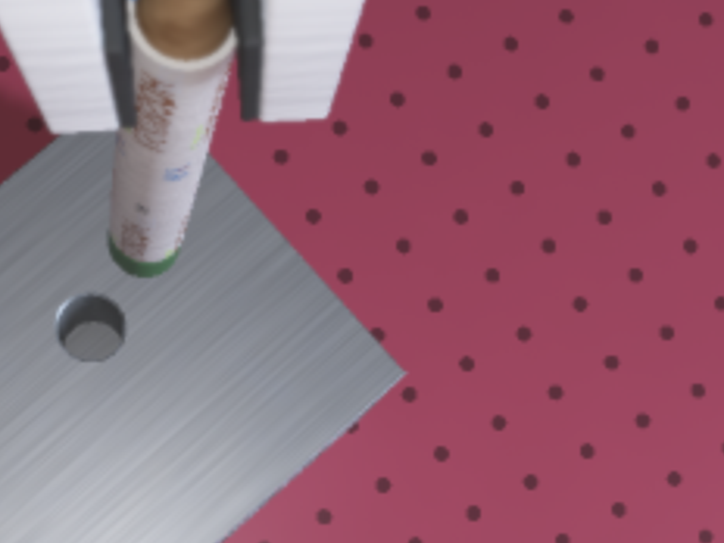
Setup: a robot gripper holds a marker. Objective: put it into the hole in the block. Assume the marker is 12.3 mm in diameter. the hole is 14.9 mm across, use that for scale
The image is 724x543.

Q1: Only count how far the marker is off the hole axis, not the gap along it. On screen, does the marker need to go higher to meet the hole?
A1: Yes
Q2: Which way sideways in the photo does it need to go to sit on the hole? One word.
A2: left
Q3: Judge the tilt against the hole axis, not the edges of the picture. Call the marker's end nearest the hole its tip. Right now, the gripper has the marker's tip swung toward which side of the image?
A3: Left
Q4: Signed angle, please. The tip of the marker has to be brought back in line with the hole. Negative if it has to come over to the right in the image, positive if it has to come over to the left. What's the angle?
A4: -2°
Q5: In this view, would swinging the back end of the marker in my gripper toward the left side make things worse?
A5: No
